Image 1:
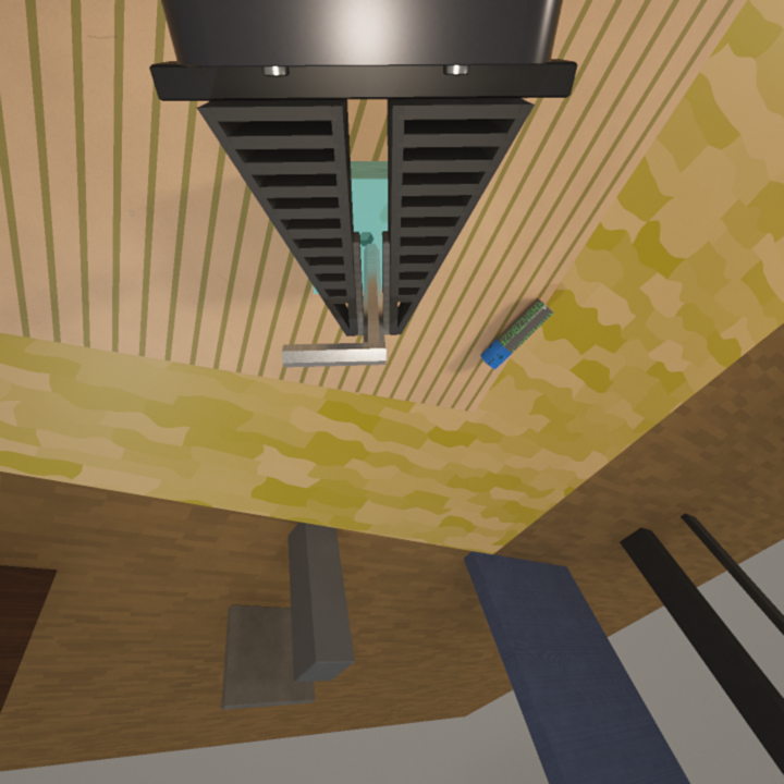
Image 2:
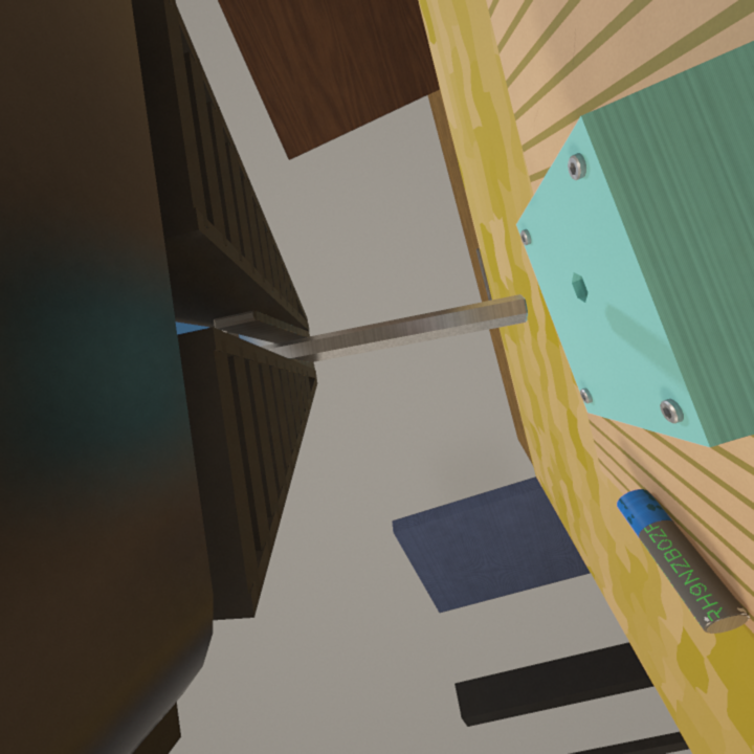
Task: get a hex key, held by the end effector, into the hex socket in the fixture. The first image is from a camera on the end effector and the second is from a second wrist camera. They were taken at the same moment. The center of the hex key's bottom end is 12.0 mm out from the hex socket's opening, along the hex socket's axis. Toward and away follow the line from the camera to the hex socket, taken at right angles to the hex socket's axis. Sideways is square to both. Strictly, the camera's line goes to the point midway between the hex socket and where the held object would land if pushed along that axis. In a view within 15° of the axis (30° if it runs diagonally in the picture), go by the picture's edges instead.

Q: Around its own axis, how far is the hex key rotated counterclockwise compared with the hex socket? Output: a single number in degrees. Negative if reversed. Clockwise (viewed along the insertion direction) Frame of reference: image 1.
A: 3
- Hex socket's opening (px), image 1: (366, 239)
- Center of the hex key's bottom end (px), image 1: (371, 249)
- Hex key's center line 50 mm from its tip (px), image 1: (373, 313)
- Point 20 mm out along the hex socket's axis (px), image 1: (375, 257)
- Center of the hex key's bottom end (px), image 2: (524, 308)
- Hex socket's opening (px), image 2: (579, 287)
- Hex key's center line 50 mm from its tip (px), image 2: (311, 349)
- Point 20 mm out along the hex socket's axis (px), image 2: (489, 321)
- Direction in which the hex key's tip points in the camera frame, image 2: [0.97, -0.17, -0.18]
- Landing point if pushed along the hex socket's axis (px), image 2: (579, 287)
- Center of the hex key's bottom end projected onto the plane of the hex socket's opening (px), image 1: (366, 239)
